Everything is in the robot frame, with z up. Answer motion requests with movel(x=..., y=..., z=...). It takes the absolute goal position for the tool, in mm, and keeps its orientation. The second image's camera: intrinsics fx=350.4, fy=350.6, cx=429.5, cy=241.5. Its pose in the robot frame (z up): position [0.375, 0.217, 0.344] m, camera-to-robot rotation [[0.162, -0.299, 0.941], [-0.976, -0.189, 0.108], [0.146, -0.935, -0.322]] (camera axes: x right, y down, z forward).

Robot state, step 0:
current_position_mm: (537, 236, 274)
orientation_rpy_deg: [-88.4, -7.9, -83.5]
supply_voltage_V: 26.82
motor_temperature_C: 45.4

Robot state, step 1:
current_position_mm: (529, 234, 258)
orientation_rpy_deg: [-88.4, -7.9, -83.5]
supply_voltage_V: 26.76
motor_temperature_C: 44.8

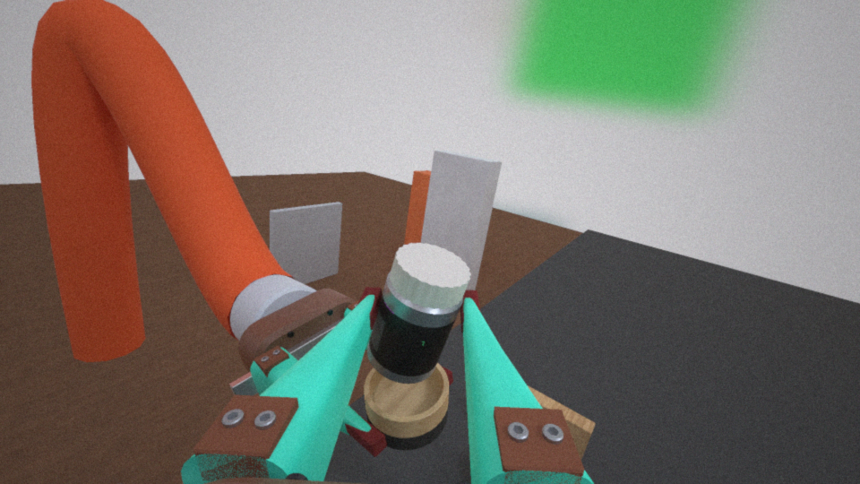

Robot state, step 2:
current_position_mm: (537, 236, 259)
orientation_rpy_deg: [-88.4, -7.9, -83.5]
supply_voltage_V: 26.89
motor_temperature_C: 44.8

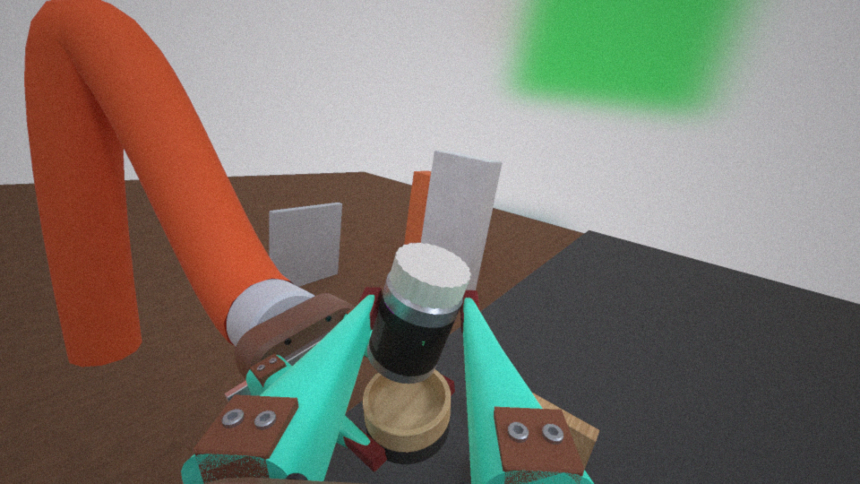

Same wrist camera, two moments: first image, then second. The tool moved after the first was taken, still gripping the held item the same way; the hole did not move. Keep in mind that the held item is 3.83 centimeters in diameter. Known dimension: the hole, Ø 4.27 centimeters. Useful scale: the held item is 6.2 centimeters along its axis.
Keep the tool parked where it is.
movel(x=537, y=236, z=259)
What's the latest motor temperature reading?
44.8 C
